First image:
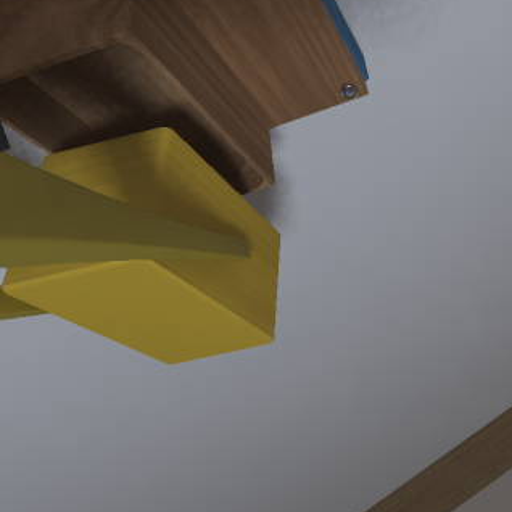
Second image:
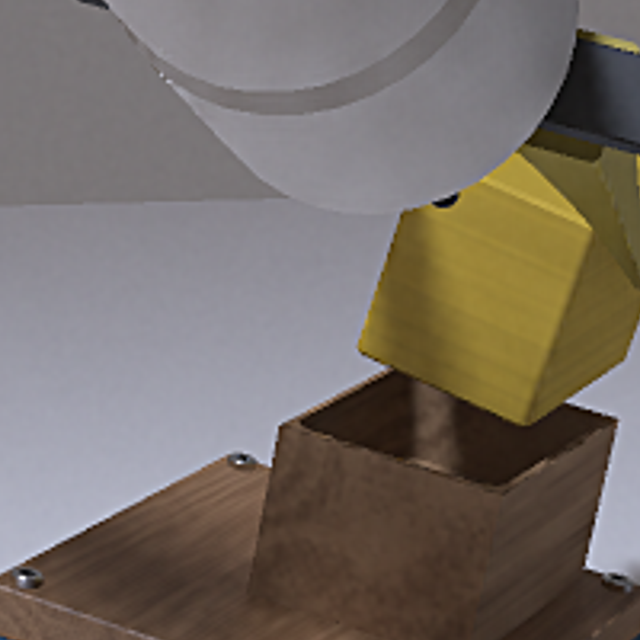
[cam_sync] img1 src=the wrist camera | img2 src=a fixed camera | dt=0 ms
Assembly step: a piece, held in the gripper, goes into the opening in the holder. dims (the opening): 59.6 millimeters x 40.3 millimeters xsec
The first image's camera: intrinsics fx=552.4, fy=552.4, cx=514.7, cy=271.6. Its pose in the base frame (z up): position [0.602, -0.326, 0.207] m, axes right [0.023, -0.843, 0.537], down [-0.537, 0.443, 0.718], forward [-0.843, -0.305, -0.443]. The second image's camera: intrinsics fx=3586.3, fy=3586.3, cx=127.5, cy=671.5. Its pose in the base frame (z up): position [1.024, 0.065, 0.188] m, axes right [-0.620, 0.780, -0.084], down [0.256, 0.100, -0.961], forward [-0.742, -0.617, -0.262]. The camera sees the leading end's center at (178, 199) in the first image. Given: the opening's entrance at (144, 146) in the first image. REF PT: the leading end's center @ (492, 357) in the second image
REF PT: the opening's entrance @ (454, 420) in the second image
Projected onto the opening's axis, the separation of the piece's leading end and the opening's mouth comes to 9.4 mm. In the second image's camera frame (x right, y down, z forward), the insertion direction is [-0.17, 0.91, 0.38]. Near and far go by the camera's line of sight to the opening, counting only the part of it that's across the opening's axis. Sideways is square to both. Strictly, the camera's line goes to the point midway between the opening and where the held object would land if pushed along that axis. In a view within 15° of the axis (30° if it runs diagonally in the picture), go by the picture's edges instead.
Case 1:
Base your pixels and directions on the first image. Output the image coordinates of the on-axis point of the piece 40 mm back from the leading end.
(157, 320)
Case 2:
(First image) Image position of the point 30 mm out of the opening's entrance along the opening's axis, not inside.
(141, 231)
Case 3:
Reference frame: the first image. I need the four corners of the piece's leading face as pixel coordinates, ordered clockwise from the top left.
(47, 155), (168, 126), (279, 233), (186, 254)
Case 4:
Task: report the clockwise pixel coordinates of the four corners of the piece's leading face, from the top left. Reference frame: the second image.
(358, 353), (465, 292), (620, 361), (522, 428)
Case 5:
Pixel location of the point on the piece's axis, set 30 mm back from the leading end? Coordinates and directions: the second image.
(544, 210)
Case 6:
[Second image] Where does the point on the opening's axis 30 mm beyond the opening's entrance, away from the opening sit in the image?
(487, 265)
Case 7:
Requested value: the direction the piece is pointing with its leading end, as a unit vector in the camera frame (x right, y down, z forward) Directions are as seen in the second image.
[-0.27, 0.85, 0.45]
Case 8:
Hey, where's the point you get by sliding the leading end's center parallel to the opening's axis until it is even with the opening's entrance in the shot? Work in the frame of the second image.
(482, 404)
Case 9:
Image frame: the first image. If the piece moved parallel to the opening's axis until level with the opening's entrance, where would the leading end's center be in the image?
(178, 175)
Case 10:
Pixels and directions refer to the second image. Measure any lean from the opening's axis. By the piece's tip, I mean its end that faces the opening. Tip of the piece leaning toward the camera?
No
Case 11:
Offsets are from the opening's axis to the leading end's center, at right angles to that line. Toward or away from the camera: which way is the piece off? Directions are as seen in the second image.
Away from the camera
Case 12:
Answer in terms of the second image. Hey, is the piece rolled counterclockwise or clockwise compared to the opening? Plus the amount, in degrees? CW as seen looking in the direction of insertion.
0°
